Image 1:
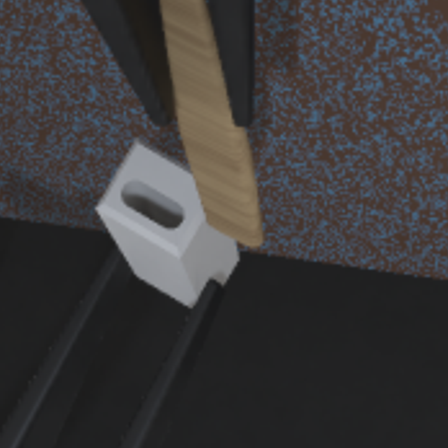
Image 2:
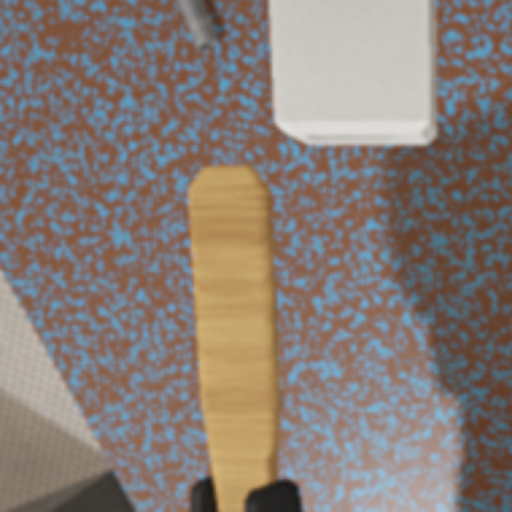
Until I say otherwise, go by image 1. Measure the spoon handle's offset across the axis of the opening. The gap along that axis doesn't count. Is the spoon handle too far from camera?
No

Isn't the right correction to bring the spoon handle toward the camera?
No

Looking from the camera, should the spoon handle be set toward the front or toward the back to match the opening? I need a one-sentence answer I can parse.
It should be set toward the back.

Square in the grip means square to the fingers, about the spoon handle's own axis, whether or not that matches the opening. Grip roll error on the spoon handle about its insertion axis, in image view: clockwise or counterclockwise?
clockwise

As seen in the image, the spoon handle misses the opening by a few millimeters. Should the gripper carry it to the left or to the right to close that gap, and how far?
To the left, 18.0 mm
